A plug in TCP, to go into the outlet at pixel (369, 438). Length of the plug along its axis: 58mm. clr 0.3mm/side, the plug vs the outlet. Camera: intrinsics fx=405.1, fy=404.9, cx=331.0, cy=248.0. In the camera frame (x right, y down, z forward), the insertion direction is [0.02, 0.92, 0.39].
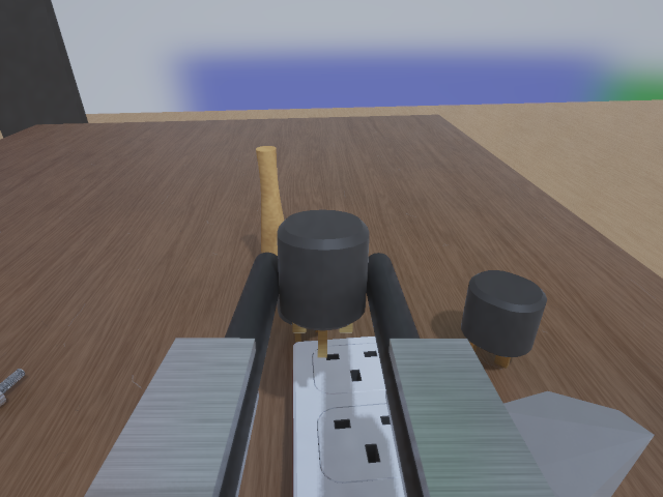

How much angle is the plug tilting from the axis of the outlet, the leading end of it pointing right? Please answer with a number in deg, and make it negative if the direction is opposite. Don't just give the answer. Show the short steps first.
Leading end at [322, 342]
50 mm back along its center line: [323, 240]
If it were straight, that would be at [318, 241]
The difference has a component of 4.6 px right
At about 2.44 px/mm, that's 4.6 / 2.44 = 1.9 mm
Its back end leans asin(1.9 / 50) = 2° that way, so its leading end points left
=> -2

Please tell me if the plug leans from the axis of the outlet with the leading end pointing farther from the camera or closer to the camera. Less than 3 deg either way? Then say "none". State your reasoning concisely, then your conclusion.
Leading end at [322, 342]
50 mm back along its center line: [323, 240]
If it were straight, that would be at [318, 241]
The difference has a component of 0.8 px farther from the camera
At about 0.93 px/mm, that's 0.8 / 0.93 = 0.9 mm
Its back end leans asin(0.9 / 50) = 1° that way, so its leading end points closer to the camera
=> none

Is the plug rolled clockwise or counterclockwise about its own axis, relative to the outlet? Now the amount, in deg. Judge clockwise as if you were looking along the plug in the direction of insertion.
4 deg clockwise

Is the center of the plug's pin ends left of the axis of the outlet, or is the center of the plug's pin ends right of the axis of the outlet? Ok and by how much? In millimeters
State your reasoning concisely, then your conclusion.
Leading end at [322, 342], outlet at [369, 438]
Gap along the axis ≈ 36.4 mm
Pushed straight in, it lands at [324, 403]
Its miss has a component of 44.0 px left
Scale that way ≈ 2.14 px/mm
Offset = 44.0 / 2.14 = 20.6 mm
=> 20.6 mm left

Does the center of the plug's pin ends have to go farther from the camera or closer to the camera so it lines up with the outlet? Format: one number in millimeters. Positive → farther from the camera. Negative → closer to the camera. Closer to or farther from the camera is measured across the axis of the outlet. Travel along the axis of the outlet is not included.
-20.7
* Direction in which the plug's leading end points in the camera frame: [-0.01, 0.93, 0.38]
